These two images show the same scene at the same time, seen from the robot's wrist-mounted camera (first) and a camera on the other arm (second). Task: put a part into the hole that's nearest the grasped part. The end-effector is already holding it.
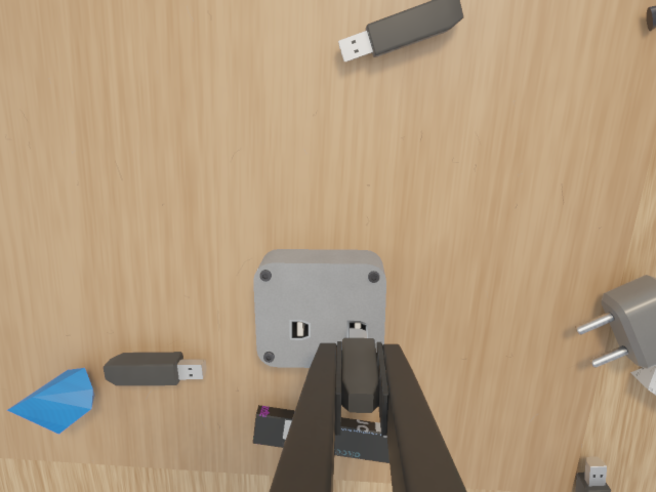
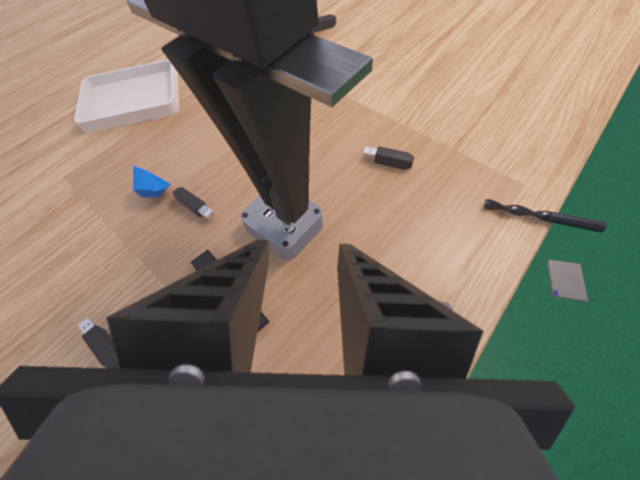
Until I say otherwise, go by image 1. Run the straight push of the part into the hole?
Yes. It's lined up and straight, so guide it straight in.

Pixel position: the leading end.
(357, 336)

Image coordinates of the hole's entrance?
(357, 330)

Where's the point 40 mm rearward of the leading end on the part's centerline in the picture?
(360, 389)

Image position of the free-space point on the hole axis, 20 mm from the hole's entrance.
(358, 353)

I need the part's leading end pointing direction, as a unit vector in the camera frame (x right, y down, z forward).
[0.04, -0.29, 0.96]

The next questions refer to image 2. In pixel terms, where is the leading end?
(289, 225)

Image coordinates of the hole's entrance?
(290, 228)

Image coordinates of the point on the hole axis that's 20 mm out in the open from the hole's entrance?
(286, 214)

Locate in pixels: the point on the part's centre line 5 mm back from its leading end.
(288, 221)

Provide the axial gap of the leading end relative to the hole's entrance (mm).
5.2 mm

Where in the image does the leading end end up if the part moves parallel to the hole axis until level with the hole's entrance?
(290, 228)

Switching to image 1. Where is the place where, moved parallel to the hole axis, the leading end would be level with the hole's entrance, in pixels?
(357, 331)
